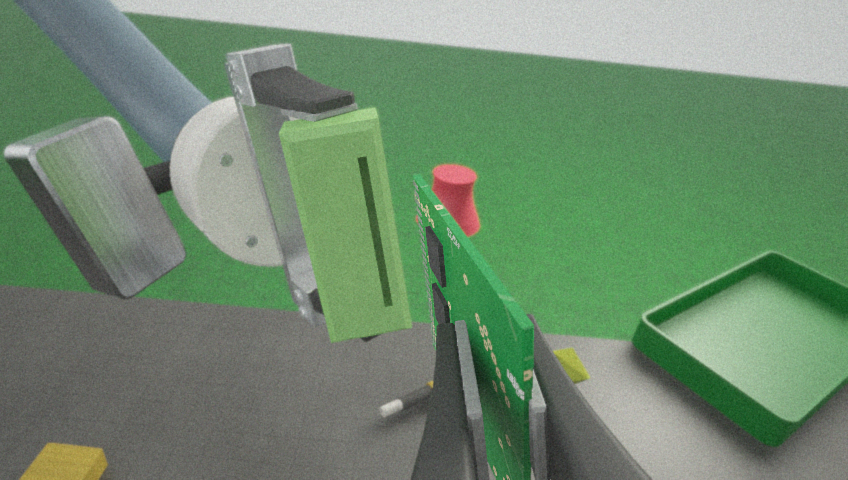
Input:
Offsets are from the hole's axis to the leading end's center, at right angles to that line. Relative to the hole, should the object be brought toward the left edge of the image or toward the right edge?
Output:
It should be brought toward the left edge.

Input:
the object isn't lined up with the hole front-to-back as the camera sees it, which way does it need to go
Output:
back, away from the camera

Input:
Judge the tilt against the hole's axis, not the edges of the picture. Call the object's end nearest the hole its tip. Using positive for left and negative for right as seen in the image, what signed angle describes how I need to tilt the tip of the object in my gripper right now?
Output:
-7.9°

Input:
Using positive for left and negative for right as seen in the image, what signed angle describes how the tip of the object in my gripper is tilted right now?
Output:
7.9°

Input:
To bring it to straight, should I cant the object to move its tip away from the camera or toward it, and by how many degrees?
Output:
Tip away from the camera, 5.9°
